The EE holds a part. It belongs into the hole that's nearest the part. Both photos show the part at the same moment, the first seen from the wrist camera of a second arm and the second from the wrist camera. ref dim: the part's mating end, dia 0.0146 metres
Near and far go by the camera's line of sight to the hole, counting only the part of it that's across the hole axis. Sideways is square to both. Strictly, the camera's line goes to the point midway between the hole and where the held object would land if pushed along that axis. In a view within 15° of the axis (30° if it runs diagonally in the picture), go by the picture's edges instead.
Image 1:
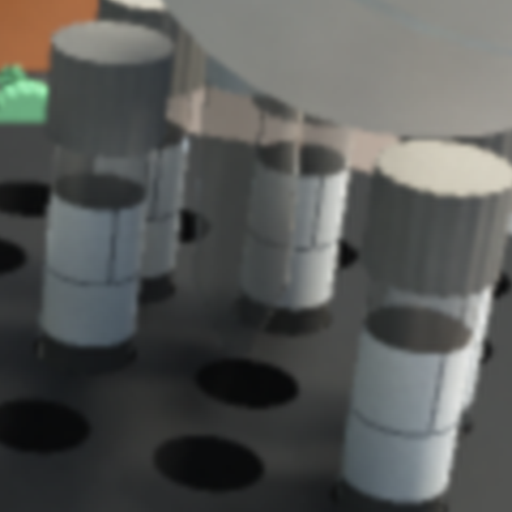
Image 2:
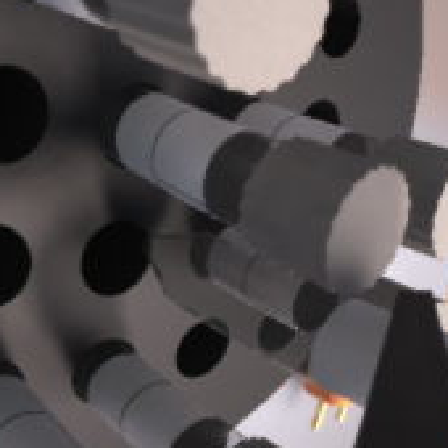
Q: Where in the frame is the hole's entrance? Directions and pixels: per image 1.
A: [247, 383]

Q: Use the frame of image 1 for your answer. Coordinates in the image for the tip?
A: [236, 353]

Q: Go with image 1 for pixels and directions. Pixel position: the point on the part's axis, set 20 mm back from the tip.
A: [244, 237]

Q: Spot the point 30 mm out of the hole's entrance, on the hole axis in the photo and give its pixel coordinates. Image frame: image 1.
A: [270, 206]

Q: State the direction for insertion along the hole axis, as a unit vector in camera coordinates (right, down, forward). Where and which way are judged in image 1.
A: [-0.04, 0.88, 0.47]

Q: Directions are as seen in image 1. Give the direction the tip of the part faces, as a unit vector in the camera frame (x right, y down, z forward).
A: [0.02, 0.88, 0.47]

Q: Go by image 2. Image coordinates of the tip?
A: [150, 243]

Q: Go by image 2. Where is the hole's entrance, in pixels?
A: [117, 258]

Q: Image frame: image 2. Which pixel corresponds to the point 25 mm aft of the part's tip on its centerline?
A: [241, 295]

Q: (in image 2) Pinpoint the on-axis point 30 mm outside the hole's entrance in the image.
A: [225, 335]

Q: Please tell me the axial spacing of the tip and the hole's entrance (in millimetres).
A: 1.5

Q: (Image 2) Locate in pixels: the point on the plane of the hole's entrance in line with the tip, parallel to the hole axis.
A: [146, 240]

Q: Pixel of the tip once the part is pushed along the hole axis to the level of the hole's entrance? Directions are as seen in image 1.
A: [235, 361]

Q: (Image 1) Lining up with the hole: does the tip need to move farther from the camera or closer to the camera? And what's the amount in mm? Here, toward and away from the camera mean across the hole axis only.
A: 6.8 mm closer

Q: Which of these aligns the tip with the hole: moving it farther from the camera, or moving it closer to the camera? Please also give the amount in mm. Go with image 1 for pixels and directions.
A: 6.8 mm closer

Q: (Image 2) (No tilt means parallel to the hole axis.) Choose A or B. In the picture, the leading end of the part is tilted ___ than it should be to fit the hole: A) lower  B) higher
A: A

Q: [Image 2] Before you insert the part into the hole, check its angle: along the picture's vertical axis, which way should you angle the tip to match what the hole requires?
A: Up
